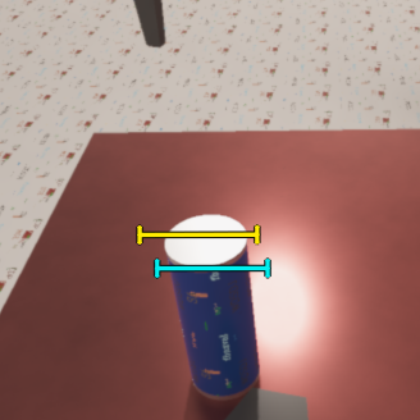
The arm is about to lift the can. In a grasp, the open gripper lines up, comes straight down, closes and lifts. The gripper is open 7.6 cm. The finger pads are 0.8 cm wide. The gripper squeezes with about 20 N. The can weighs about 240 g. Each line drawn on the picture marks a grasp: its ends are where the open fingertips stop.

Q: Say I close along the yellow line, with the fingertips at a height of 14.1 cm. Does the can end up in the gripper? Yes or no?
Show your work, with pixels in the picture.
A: Open fingertips: [139, 234] and [257, 234]
Way in: clear.
Between the pads: nothing. They close 0.7 cm short of it.
Answer: No
